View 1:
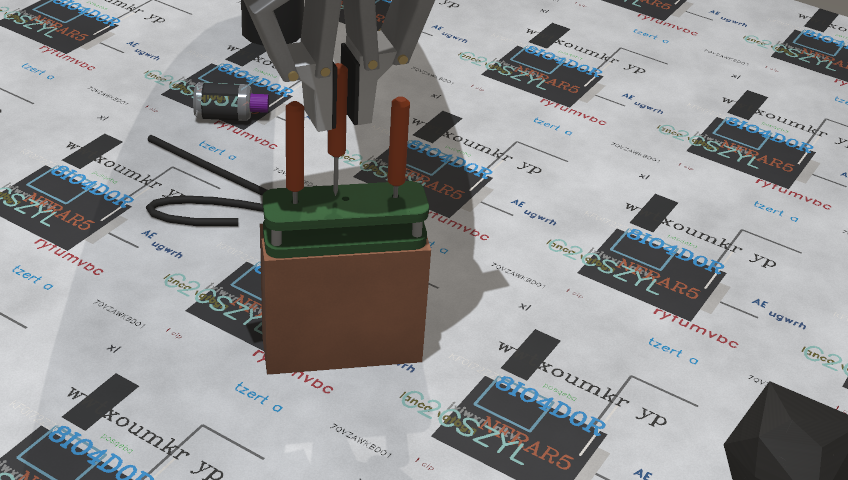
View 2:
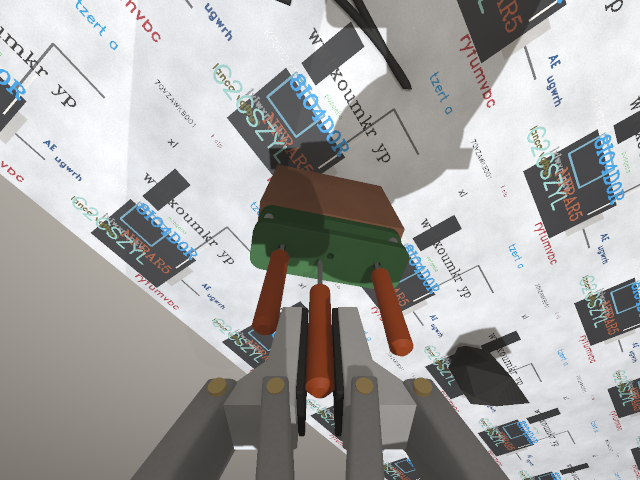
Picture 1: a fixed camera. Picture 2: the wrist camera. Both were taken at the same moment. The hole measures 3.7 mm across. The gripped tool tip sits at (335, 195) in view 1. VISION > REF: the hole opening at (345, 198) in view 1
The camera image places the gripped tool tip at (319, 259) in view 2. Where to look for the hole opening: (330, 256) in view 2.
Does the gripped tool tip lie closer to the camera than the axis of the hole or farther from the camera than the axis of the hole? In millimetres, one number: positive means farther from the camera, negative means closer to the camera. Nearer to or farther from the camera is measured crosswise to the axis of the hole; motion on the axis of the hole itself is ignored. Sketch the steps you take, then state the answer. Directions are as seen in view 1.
View 1: tip at (335, 195), hole at (345, 198)
View 2: tip at (319, 259), hole at (330, 256)
Let g be the gap along the axis, d the offset away from view 1's camera, and s the offset to the right in view 1
s ≈ -5.1 mm
In view 1 it looks 1.2 mm out along the axis: 0.81 g + 0.59 d = 1.2
In view 2 it looks 1.2 mm out along the axis: 0.53 g - 0.78 d + 0.34 s = 1.2
Solving: g = 2.8 mm, d = -1.8 mm
Answer: -1.8

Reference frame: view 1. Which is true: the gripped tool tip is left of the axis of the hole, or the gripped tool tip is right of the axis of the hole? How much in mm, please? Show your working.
Tip at (335, 195), hole at (345, 198)
Gap along the axis ≈ 2.9 mm
Pushed straight in, it lands at (335, 200)
Its miss has a component of 10.1 px left
Scale that way ≈ 1.99 px/mm
Offset = 10.1 / 1.99 = 5.1 mm
Answer: Left, 5.1 mm
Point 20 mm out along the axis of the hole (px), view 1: (346, 165)
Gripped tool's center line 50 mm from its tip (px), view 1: (337, 110)
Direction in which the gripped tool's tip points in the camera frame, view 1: [-0.06, 0.79, 0.61]
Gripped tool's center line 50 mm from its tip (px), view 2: (319, 331)
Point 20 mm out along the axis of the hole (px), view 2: (331, 279)
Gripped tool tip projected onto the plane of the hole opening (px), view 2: (320, 256)

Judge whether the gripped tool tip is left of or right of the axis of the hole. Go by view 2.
Left

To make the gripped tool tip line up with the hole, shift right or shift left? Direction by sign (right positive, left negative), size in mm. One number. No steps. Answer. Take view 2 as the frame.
5.4
